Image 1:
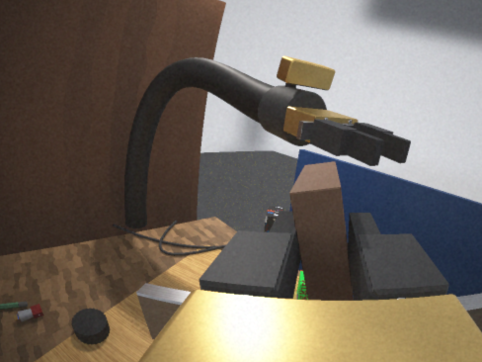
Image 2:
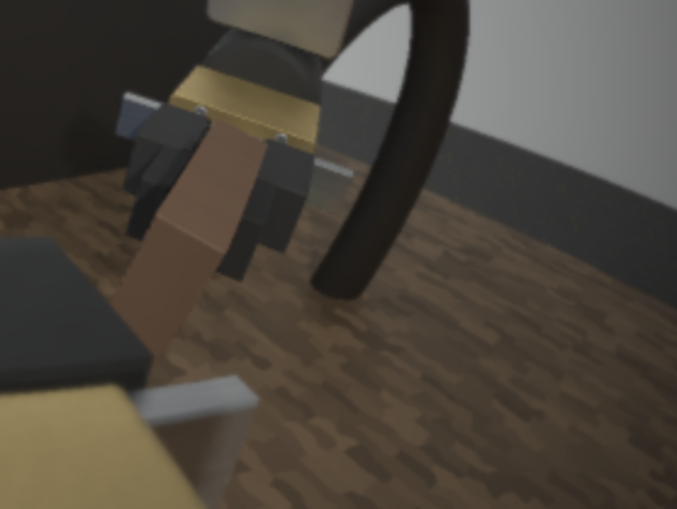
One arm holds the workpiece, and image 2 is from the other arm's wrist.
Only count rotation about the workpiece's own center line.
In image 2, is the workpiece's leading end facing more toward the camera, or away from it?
Toward
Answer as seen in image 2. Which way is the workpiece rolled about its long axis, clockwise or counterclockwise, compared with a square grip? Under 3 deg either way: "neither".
Clockwise
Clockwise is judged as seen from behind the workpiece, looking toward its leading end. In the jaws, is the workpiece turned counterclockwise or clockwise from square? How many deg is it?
Counterclockwise, 8 deg
